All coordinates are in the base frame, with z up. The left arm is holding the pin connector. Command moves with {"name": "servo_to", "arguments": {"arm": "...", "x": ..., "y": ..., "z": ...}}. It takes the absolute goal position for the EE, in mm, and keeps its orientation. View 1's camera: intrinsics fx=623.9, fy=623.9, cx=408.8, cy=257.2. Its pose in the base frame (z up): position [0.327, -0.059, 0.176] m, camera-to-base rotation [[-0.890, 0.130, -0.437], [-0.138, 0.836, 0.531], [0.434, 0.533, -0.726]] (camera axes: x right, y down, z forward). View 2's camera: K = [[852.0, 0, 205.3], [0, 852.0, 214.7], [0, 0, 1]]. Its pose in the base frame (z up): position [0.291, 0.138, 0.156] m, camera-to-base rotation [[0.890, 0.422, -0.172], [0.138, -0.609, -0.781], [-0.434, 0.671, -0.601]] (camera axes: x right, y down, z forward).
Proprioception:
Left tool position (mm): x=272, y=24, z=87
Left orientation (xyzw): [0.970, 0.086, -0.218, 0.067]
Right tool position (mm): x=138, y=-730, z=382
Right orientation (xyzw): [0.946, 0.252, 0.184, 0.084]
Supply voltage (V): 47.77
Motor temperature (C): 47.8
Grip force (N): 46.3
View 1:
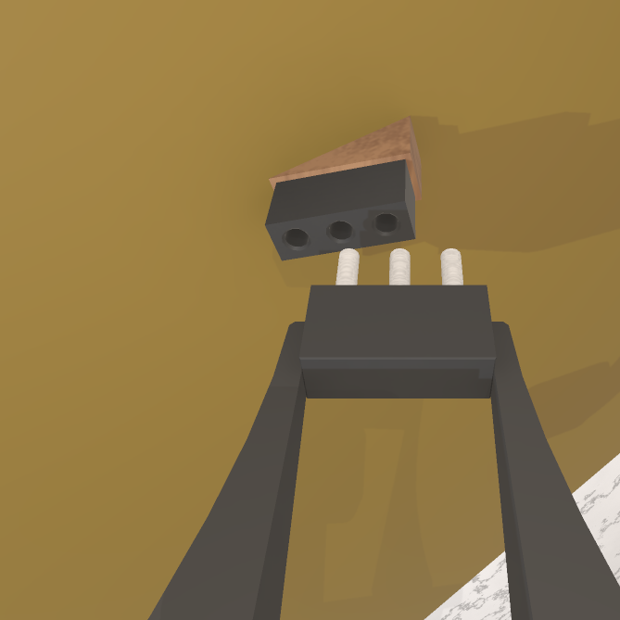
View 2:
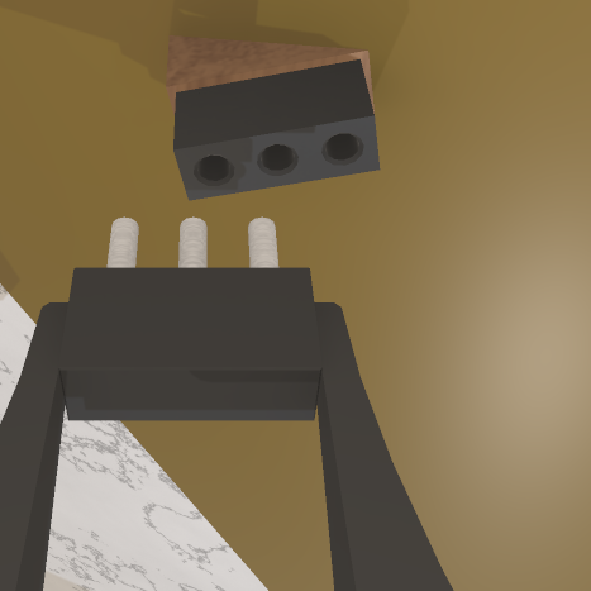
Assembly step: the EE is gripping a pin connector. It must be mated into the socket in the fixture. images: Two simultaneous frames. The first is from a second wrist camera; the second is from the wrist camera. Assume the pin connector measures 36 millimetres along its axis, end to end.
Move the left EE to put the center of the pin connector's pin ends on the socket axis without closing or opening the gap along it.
{"name": "servo_to", "arguments": {"arm": "left", "x": 285, "y": 30, "z": 80}}

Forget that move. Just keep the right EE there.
{"name": "servo_to", "arguments": {"arm": "right", "x": 138, "y": -730, "z": 382}}

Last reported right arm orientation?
[0.946, 0.252, 0.184, 0.084]
